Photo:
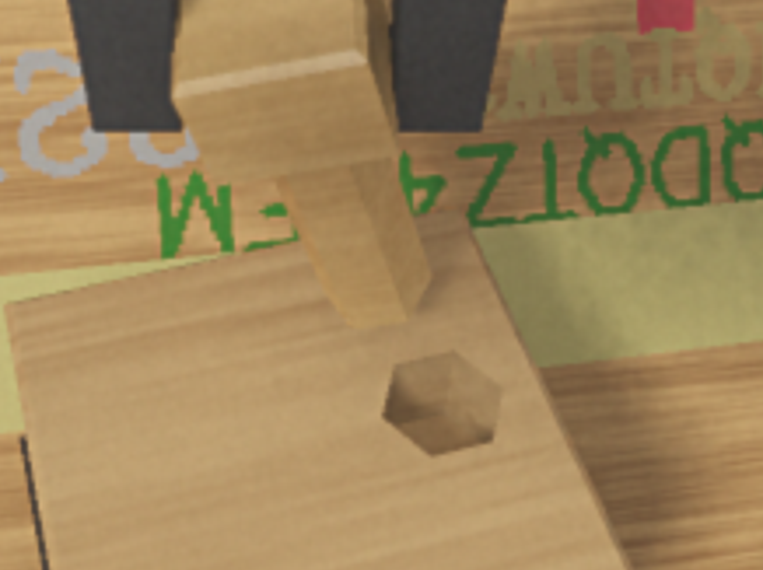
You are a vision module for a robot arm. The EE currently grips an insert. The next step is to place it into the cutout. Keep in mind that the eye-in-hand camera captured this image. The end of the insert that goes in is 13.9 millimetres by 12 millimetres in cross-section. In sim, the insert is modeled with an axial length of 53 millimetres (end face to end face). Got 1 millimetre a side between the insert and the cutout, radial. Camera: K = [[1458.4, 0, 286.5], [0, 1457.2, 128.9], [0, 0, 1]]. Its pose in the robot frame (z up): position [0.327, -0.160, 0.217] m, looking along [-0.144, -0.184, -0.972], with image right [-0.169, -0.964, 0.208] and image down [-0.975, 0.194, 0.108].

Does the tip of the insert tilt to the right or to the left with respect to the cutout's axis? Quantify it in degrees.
Right, 14 deg

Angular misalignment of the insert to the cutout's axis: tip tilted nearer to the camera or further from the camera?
Further

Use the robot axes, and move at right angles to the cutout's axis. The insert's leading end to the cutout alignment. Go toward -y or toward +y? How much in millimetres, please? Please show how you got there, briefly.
Move to the right ≈ 9.6 mm, along [-0.25, -0.92, 0.31]
Move further from the camera ≈ -10.6 mm, along [0.58, -0.40, -0.71]
y: 9.6 × -0.92 + -10.6 × -0.4 = -4.6 mm
Answer: -y, 4.6 mm

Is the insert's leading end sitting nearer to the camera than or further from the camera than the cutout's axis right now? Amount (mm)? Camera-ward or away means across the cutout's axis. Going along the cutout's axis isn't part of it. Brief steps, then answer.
Tip at (377, 284), cutout at (442, 402)
Gap along the axis ≈ 8.5 mm
Pushed straight in, it lands at (375, 324)
Its miss has a component of 69.0 px further from the camera
Scale that way ≈ 6.53 px/mm
Offset = 69.0 / 6.53 = 10.6 mm
Answer: Further, 10.6 mm

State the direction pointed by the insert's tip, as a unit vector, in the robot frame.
[-0.75, -0.27, -0.61]

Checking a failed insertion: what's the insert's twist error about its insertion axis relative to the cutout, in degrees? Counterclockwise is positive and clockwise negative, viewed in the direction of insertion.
-16°

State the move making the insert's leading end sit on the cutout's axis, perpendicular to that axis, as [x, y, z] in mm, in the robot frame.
[-8.5, -4.5, 10.5]

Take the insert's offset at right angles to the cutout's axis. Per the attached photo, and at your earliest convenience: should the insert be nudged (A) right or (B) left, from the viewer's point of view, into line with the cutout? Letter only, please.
A

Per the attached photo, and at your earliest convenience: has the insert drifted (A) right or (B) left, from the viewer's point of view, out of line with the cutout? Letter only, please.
B

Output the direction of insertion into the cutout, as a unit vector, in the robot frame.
[-0.78, 0.00, -0.63]

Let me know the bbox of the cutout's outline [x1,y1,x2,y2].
[382, 352, 502, 455]

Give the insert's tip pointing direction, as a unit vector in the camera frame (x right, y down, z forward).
[0.26, 0.61, 0.75]

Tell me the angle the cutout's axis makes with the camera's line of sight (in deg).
33 deg

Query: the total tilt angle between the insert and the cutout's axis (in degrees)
15 deg
